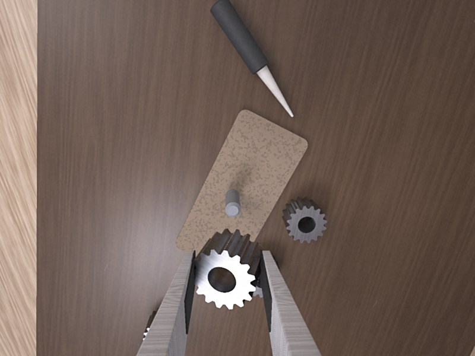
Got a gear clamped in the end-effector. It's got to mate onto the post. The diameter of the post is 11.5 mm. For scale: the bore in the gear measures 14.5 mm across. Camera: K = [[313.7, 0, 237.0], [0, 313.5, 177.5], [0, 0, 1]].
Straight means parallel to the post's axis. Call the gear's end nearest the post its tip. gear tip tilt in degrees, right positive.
16.8
